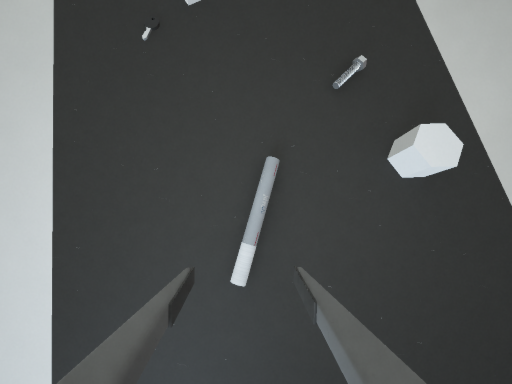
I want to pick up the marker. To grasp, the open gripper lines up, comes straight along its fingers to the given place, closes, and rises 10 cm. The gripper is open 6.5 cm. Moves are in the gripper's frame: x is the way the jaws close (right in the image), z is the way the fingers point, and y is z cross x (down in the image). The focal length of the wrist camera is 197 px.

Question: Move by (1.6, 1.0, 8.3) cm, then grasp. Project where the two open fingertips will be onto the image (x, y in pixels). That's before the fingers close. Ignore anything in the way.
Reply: (229, 247) and (289, 247)

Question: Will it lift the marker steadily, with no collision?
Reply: Yes.
